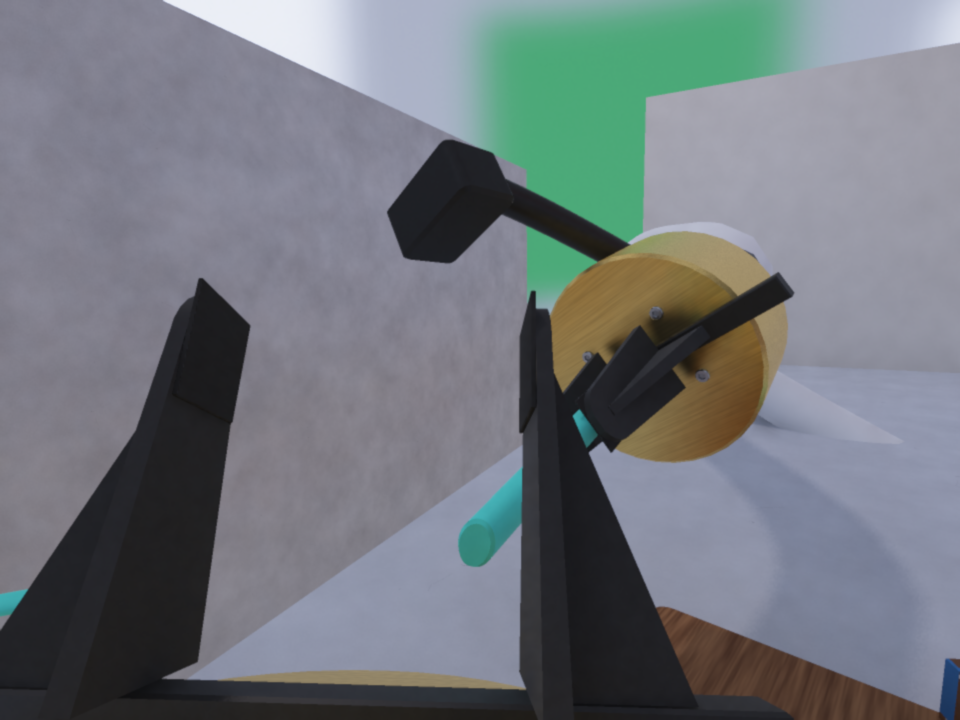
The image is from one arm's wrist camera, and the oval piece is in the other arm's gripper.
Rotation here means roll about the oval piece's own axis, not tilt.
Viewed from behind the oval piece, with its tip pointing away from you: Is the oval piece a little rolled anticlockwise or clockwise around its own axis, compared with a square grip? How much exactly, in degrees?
24 degrees clockwise
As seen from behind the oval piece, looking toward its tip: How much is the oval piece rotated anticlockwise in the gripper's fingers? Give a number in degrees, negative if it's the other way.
-24
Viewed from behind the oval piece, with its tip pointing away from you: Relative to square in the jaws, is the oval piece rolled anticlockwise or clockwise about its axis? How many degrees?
24 degrees clockwise
